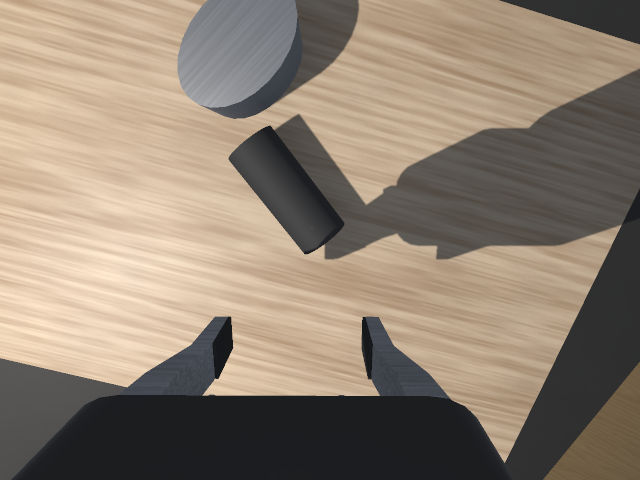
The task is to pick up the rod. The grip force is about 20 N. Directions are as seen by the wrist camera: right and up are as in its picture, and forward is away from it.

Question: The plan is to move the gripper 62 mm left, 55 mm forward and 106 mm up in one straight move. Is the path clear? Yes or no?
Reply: No
